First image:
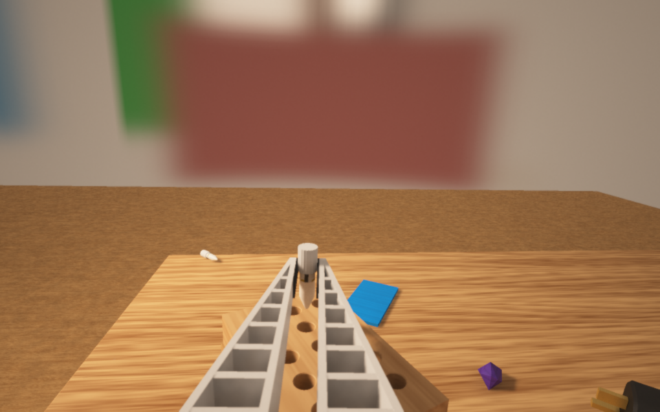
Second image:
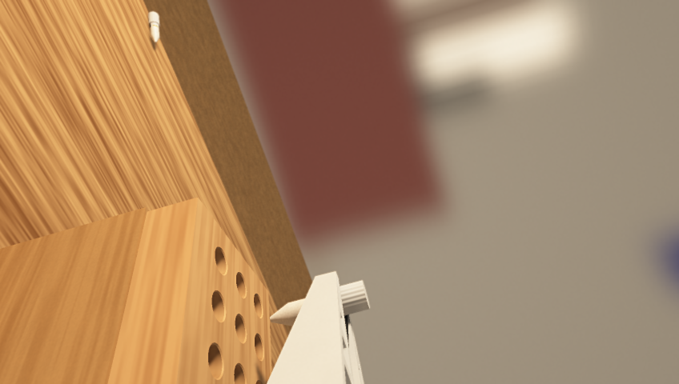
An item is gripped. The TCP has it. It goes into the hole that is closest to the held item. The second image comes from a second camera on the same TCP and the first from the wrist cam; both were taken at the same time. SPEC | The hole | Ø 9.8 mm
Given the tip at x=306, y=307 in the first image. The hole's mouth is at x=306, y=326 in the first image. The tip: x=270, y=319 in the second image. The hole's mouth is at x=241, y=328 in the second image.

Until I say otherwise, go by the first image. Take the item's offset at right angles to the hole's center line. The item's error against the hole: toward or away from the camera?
Away
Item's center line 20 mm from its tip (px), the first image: x=307, y=274
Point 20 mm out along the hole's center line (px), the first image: x=306, y=294
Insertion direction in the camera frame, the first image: [-0.04, 0.96, 0.27]
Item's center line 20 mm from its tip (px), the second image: x=323, y=305
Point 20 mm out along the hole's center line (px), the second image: x=293, y=314
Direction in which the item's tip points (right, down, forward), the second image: [-0.96, 0.27, 0.06]
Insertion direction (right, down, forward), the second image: [-0.96, 0.27, 0.06]
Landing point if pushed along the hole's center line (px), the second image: x=241, y=327
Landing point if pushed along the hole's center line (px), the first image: x=306, y=325
